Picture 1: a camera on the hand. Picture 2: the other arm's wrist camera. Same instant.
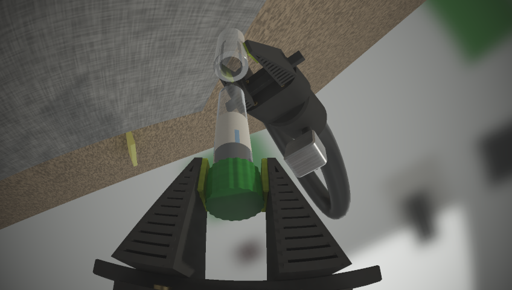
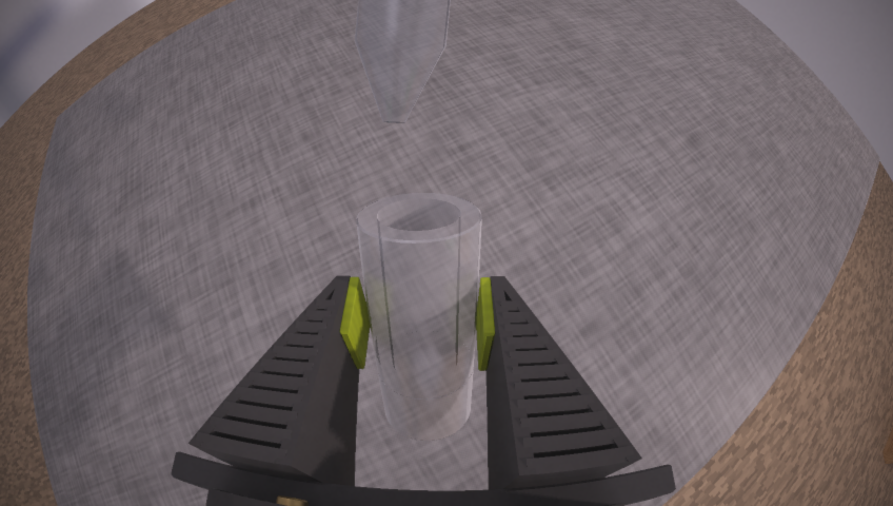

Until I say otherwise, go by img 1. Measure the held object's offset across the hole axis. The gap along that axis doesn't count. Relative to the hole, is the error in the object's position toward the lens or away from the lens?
Away from the lens
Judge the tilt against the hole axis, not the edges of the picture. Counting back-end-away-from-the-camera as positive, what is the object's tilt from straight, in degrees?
-8 degrees
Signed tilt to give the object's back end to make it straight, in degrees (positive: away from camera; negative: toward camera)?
+8°
